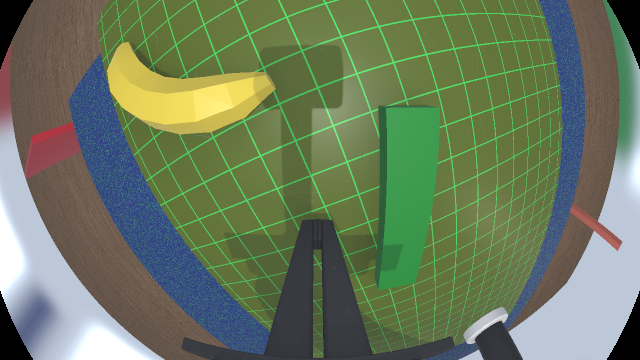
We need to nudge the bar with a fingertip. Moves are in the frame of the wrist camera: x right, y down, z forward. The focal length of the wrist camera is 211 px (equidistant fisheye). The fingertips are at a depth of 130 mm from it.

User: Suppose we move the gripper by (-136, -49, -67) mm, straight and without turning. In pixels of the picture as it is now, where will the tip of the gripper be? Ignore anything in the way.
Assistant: (82, 142)

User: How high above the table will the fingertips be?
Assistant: 47 mm

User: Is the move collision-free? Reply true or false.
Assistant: true

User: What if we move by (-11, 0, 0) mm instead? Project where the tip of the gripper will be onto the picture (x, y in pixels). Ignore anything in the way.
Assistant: (299, 224)

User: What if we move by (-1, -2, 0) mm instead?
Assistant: (315, 221)

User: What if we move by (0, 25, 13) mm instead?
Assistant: (317, 254)

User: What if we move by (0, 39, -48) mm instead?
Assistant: (316, 324)
